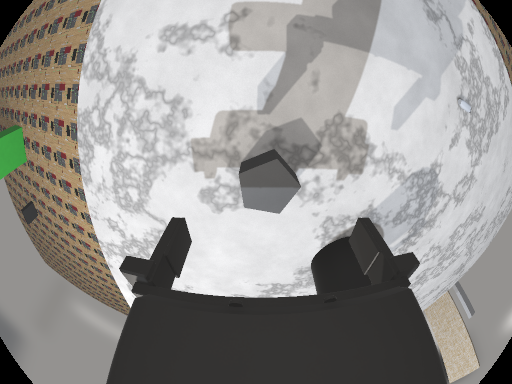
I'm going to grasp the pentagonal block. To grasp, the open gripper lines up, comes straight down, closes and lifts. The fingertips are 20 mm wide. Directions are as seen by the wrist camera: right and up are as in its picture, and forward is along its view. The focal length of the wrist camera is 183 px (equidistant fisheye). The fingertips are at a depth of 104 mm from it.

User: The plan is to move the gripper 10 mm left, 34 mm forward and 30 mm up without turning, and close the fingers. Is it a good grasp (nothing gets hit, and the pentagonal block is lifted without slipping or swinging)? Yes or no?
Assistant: Yes

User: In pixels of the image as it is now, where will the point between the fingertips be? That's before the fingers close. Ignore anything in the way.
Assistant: [256, 183]

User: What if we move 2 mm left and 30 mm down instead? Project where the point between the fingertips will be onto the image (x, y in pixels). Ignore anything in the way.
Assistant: [270, 278]

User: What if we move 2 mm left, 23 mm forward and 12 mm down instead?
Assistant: [267, 241]

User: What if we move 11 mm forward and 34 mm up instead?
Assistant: [273, 175]
